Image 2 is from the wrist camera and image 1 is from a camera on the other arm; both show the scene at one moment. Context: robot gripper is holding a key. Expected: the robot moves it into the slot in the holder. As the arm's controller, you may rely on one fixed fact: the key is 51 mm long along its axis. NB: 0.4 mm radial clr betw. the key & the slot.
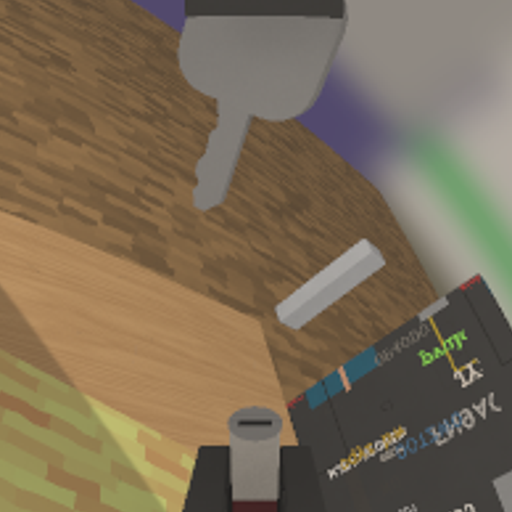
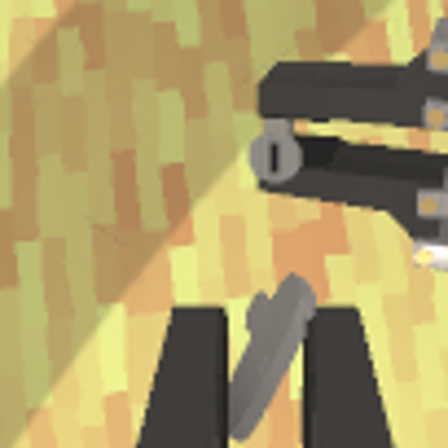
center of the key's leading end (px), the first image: [201, 207]
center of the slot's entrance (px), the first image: [255, 423]
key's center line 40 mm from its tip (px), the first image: [264, 18]
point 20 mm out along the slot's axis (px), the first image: [255, 354]
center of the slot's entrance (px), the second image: [274, 157]
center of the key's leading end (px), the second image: [254, 305]
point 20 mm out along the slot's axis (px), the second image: [269, 189]
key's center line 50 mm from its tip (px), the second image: [272, 378]
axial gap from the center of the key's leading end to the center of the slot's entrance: 54.5 mm
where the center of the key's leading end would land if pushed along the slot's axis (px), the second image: [271, 196]
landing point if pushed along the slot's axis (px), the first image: [211, 421]
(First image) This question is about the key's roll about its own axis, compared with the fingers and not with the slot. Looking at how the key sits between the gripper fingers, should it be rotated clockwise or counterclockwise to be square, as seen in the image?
Counterclockwise
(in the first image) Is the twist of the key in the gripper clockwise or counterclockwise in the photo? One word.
clockwise
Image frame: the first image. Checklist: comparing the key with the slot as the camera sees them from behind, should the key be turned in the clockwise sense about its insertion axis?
No
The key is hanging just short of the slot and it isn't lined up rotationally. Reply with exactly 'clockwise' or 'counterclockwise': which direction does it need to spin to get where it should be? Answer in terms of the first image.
counterclockwise
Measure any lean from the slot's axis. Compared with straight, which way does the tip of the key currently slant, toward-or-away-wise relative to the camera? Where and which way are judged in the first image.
Away from the camera
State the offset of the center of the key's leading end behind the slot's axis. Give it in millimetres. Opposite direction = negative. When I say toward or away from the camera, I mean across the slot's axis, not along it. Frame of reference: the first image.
1.2
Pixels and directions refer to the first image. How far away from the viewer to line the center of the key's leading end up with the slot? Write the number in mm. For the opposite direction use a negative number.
-1.2
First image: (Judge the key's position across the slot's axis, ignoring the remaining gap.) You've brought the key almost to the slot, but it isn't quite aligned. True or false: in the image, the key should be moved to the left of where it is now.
False
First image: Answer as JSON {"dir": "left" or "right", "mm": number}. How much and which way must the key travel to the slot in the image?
{"dir": "right", "mm": 10.7}
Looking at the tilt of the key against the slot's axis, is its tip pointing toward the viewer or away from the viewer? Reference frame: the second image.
away
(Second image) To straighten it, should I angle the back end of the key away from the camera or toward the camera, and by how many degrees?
Away from the camera, 19 degrees
